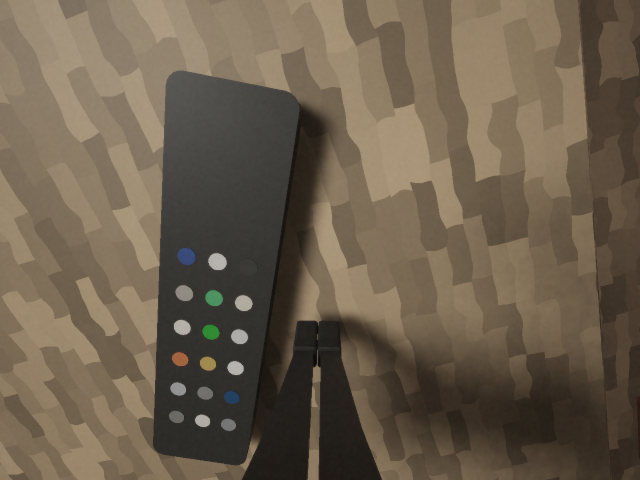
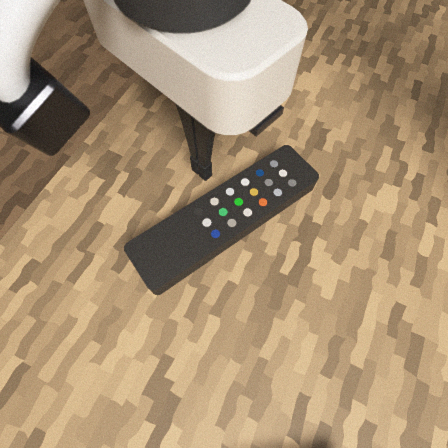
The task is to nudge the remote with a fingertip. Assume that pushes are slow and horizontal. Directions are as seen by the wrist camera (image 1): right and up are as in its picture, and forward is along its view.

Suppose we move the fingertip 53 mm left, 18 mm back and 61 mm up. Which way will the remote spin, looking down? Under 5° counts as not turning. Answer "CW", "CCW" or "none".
CCW
